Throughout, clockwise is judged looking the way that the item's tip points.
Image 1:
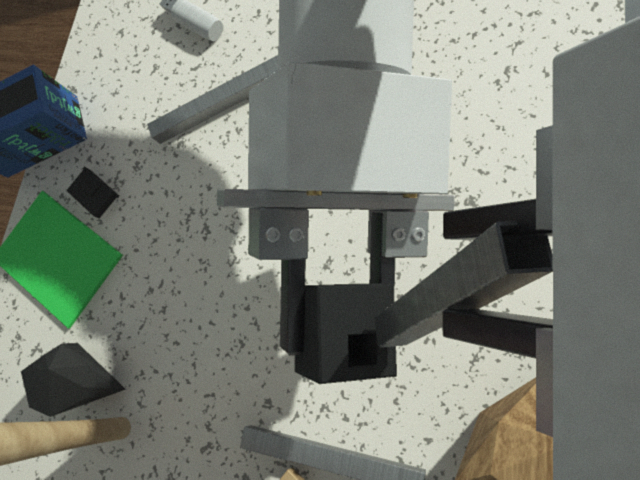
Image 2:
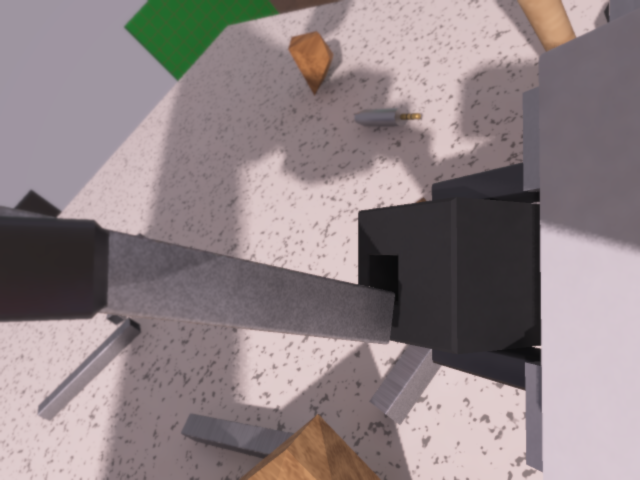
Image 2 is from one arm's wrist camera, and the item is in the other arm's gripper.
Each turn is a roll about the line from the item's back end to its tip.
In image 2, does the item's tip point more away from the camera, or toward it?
away

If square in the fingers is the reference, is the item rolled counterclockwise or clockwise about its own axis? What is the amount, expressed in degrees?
3.8° counterclockwise
